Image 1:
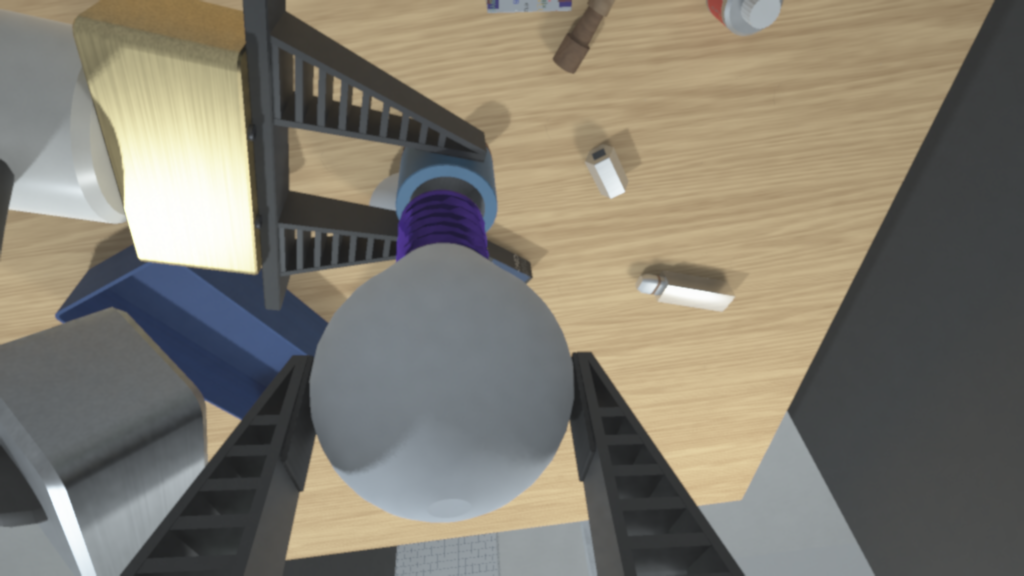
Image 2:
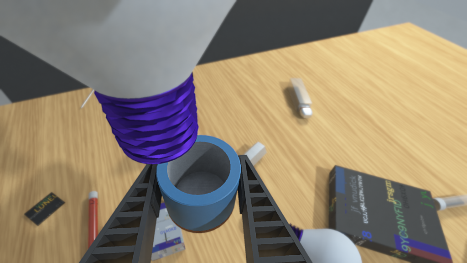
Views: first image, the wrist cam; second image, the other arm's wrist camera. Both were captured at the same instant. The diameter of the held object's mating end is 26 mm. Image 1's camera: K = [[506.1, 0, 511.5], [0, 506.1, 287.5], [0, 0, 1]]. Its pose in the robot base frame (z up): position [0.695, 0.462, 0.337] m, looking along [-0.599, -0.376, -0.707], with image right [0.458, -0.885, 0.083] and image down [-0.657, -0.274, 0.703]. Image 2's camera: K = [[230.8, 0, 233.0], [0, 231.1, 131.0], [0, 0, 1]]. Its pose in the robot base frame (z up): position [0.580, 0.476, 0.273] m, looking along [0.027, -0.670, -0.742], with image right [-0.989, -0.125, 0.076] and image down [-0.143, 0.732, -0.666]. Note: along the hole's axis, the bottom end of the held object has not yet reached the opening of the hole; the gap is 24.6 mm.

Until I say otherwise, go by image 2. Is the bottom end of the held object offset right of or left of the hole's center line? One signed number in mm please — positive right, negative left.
-13
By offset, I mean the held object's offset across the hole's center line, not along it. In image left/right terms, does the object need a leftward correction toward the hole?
No
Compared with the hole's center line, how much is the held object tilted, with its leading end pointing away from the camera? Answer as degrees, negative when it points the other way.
-1
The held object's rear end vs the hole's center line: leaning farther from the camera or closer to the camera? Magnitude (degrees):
1° farther
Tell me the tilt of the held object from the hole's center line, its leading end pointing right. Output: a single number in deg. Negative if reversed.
1
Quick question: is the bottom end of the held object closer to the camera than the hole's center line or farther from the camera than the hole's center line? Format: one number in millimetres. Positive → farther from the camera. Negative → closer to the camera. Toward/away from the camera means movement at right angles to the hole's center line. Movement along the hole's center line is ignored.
-1
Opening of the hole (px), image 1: (447, 209)
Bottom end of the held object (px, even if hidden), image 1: (442, 223)
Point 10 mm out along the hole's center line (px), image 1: (447, 226)
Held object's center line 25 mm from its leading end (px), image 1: (443, 279)
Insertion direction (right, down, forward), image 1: [-0.09, -0.70, 0.71]
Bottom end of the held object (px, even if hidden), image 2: (160, 134)
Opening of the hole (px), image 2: (199, 165)
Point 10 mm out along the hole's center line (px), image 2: (198, 151)
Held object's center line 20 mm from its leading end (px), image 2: (147, 85)
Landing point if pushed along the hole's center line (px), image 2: (169, 174)
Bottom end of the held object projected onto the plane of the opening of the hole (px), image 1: (443, 178)
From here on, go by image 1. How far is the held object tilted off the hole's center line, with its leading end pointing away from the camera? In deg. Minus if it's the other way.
1
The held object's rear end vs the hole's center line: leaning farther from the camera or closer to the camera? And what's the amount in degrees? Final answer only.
1° closer
